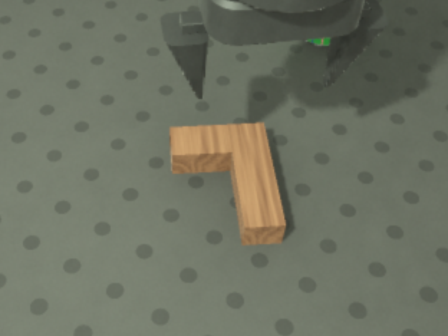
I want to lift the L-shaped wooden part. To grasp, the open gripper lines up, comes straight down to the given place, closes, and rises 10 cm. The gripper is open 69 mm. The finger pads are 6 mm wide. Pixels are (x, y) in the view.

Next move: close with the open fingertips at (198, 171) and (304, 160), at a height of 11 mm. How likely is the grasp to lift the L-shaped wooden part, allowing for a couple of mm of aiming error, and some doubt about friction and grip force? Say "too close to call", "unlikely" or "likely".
likely
